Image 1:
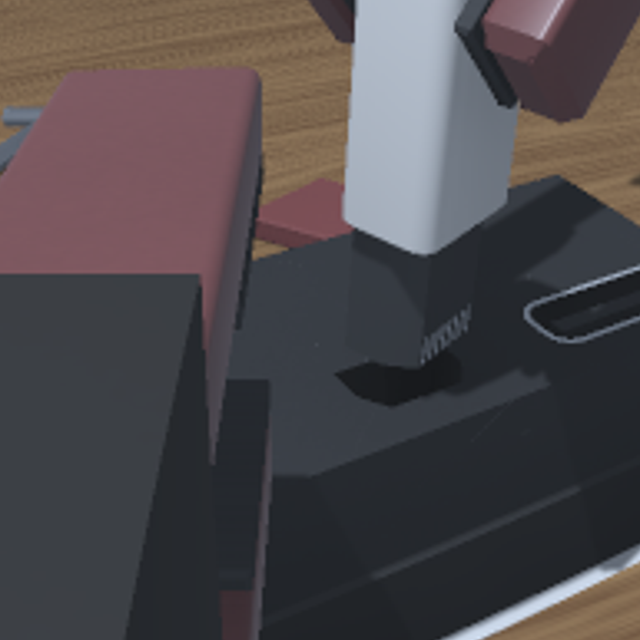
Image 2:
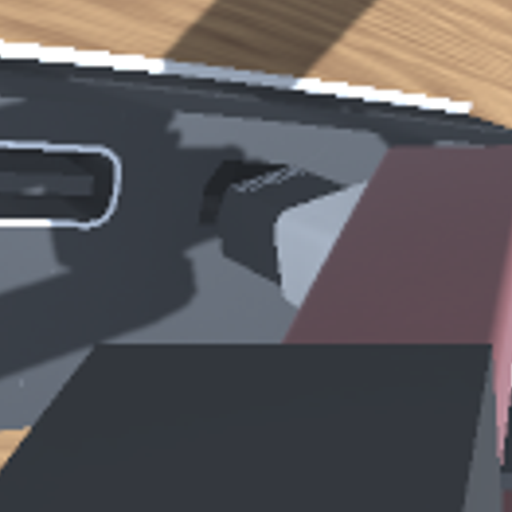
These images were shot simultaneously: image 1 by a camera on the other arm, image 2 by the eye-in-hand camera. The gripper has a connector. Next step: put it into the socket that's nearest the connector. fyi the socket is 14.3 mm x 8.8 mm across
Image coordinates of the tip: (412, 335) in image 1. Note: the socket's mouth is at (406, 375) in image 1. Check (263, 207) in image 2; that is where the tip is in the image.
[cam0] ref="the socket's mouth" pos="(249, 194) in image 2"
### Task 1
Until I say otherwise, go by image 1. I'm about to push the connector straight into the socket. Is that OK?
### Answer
No. Roll the connector 19° clockwise, as seen from its back end. Shift the connector 0.08 cm toward the camera. Then push it straight in.
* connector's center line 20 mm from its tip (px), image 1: (428, 181)
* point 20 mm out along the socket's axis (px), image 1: (417, 222)
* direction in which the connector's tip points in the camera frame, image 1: [-0.06, 0.81, 0.58]
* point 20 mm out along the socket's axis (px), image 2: (334, 238)
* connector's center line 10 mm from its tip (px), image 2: (305, 226)
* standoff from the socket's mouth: 0.49 cm
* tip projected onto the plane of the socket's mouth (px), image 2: (244, 197)
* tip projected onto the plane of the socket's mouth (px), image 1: (410, 371)
